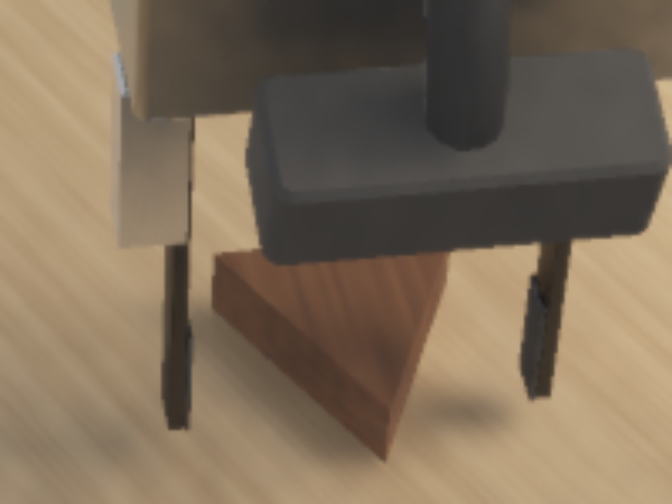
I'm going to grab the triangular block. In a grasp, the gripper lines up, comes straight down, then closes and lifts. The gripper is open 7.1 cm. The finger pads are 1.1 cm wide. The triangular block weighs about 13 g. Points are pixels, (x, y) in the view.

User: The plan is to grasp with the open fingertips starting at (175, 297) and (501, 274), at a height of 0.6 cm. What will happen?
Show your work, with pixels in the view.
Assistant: Way in: clear.
The fingers overlap it by 1.0 cm from their tips.
Width at the pads: 5.1 cm
Once gripped, the pads press on it head-on.
Weight: about 13 g
Center of mass: (349, 322), 1.5 cm horizontally from the middle of where it's gripped
The pads can hold that.
Answer: It's held firmly, and lifts cleanly.
